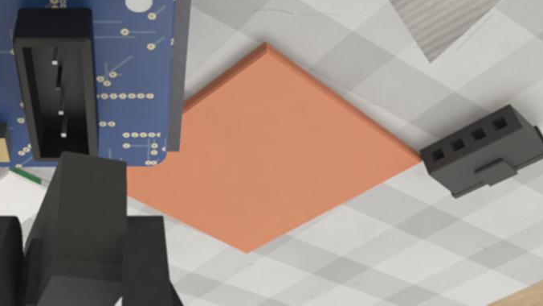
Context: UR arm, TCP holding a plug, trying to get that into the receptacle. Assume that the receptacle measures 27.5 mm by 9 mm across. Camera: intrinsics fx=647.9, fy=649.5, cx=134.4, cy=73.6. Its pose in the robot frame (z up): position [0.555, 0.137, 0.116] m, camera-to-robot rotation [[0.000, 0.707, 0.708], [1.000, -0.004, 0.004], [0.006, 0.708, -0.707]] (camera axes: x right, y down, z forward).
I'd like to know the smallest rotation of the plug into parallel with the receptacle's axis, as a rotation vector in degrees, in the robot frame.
[0, -5, 0]
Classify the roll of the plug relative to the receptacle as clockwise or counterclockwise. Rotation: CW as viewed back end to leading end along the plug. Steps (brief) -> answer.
Across its leading end, its midline runs from [41, 200] to [99, 208]
Matched to the receptacle, that would run from [41, 205] to [100, 204]
So it's rolled about 17° clockwise
Final answer: Clockwise
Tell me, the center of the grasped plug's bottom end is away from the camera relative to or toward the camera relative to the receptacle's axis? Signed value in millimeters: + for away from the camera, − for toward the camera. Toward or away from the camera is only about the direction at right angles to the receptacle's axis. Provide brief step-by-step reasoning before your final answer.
Leading end at [71, 204], receptacle at [58, 107]
Gap along the axis ≈ 20.7 mm
Pushed straight in, it lands at [79, 98]
Its miss has a component of 10.7 px toward the camera
Scale that way ≈ 4.04 px/mm
Offset = 10.7 / 4.04 = 2.6 mm
Final answer: -2.6
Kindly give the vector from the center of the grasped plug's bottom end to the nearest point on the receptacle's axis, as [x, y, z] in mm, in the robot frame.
[2.2, -3.5, 0.0]
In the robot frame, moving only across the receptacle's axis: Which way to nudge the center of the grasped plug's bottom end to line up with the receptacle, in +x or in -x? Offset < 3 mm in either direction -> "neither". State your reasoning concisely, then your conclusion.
Move right ≈ -3.2 mm, along [0.13, 0.99, 0.00]
Move away from the camera ≈ 2.7 mm, along [0.99, -0.13, 0.00]
x: -3.2 × 0.13 + 2.7 × 0.99 = 2.3 mm
Final answer: neither
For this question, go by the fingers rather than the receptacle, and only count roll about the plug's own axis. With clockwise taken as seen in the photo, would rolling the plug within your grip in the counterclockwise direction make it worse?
No
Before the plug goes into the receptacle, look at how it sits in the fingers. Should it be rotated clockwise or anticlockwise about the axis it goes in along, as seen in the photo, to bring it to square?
It should be rotated anticlockwise.
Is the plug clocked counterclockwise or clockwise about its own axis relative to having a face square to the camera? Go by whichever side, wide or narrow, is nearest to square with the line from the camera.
Clockwise
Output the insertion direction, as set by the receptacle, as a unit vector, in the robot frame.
[0.00, 0.00, -1.00]
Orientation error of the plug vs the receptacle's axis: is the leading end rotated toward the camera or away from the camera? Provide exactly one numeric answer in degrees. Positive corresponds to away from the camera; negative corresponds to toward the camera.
-5
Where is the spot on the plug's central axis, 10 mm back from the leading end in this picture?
[67, 272]
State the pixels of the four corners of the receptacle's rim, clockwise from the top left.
[21, 47], [81, 47], [89, 158], [40, 158]
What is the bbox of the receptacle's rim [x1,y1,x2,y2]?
[21, 47, 89, 158]
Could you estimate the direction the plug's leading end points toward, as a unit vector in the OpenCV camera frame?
[-0.01, -0.76, 0.64]
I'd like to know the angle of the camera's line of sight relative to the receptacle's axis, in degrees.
48°
